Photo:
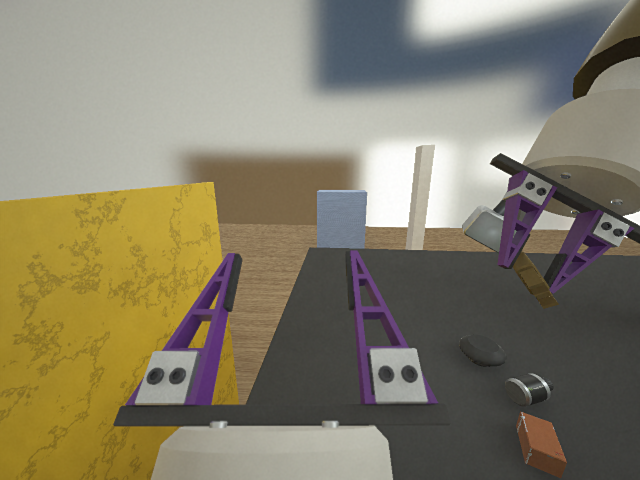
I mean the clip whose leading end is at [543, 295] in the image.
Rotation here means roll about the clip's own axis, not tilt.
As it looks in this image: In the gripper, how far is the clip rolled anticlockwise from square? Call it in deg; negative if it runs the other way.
-24

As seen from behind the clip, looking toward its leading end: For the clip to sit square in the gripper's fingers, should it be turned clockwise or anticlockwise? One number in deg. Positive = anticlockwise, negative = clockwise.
-24

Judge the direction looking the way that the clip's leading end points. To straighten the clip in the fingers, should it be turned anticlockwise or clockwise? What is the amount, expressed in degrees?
24° clockwise

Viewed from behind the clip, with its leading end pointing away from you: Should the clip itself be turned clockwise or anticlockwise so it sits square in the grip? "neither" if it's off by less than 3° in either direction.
clockwise
